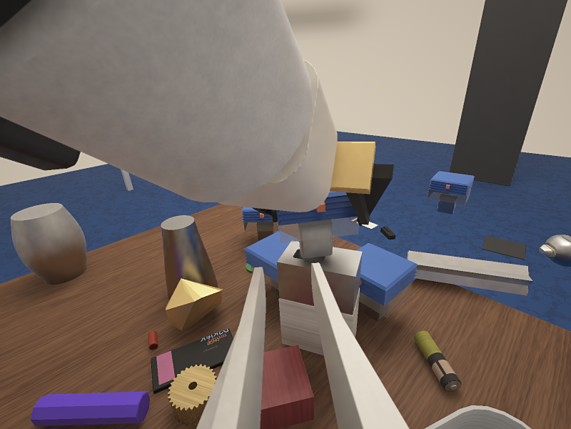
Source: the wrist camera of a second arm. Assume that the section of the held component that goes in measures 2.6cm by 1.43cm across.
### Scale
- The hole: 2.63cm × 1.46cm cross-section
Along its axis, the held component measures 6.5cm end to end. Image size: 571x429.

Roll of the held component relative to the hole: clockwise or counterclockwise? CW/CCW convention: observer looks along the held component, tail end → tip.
counterclockwise
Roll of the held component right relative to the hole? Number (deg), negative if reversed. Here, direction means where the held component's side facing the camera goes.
26
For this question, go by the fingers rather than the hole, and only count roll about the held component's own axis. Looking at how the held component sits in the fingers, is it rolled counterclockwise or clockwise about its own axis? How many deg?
counterclockwise, 26 degrees
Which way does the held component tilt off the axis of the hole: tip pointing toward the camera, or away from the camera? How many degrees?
away, 2 degrees
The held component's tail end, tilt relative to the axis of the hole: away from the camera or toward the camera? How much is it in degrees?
toward, 2 degrees
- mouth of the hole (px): [309, 255]
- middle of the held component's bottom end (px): [316, 252]
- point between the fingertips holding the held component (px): [316, 210]
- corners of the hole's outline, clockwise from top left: [297, 248], [326, 253], [322, 262], [292, 257]
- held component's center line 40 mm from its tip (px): [314, 209]
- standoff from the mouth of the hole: 4.1 mm
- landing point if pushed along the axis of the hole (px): [316, 256]
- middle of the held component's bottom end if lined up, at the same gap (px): [309, 251]
